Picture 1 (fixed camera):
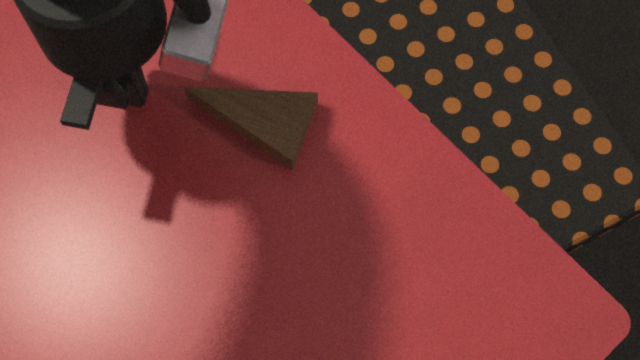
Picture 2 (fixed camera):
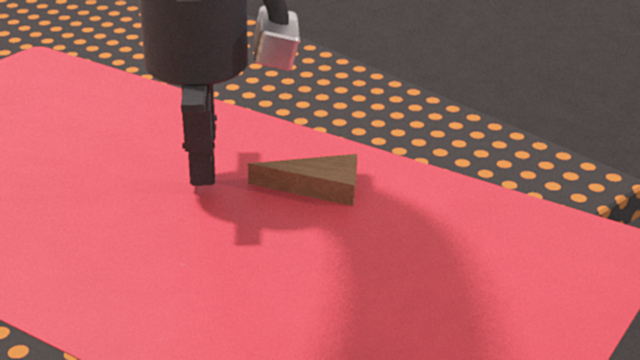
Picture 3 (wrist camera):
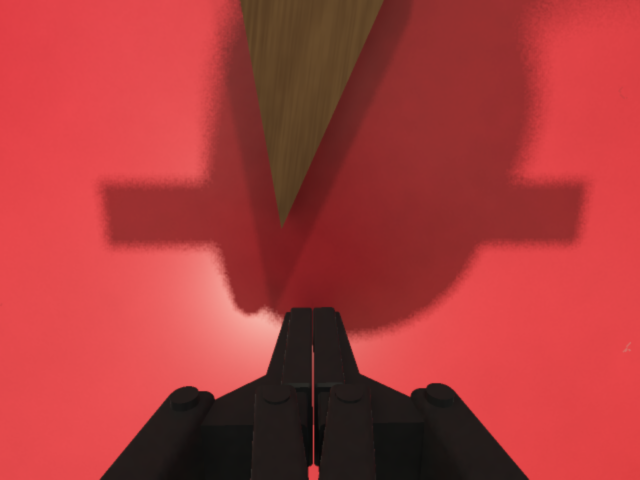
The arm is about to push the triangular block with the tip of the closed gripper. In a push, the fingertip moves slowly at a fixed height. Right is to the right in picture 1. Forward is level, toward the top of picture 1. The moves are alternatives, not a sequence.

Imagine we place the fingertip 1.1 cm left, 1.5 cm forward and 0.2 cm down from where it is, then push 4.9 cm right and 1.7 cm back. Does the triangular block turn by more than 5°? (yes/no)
no

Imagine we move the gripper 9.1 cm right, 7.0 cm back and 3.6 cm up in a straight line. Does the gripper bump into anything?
No.

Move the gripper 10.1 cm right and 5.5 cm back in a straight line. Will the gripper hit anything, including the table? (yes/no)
yes

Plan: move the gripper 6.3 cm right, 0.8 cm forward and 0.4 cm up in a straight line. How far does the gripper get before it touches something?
About 2.5 cm
